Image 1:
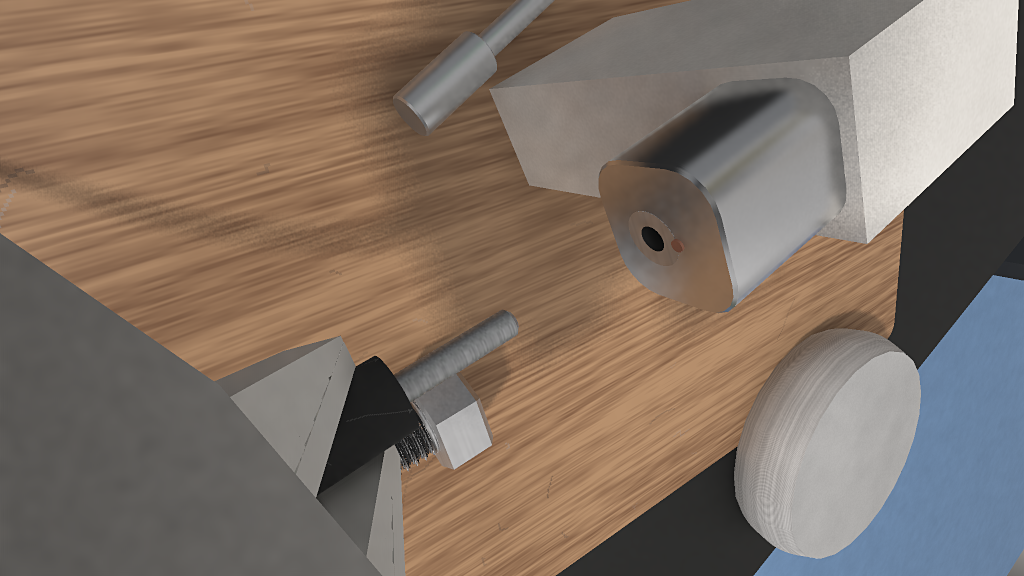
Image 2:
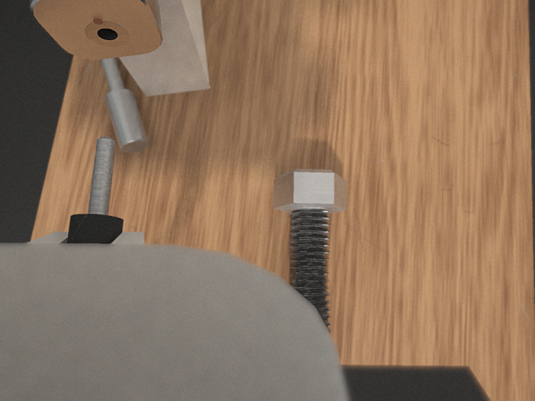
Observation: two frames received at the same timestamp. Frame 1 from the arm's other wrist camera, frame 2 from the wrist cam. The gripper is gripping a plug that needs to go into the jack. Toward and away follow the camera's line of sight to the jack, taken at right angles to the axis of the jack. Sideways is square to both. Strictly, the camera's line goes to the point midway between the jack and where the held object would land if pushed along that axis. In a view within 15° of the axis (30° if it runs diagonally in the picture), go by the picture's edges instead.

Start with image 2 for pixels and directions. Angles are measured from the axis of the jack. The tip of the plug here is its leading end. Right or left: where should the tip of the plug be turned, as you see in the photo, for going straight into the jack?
left
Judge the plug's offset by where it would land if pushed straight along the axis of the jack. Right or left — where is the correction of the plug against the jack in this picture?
Right
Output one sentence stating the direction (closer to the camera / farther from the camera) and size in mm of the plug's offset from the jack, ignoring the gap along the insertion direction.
The plug is 2.6 mm farther from the camera.
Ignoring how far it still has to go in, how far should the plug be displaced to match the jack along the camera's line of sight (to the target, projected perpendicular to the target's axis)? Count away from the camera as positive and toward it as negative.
-2.6 mm
